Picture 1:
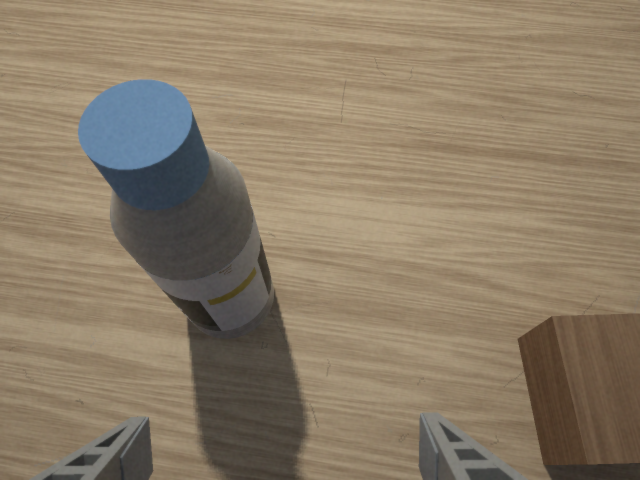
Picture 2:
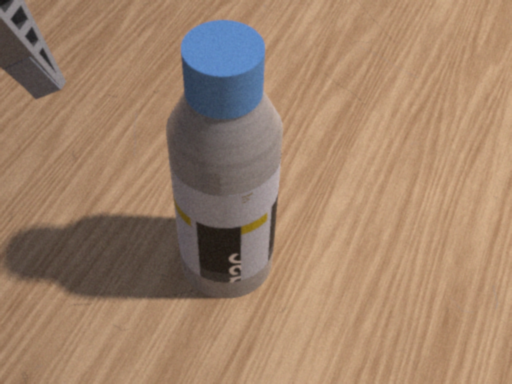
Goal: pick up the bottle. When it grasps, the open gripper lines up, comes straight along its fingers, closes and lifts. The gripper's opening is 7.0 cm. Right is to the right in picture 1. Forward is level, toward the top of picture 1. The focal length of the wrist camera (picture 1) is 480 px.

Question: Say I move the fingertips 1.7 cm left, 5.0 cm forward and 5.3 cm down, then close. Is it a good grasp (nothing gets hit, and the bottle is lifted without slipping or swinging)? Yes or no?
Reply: No

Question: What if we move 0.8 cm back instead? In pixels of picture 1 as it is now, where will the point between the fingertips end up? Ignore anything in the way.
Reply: (284, 476)

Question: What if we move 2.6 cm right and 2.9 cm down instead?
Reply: (374, 446)
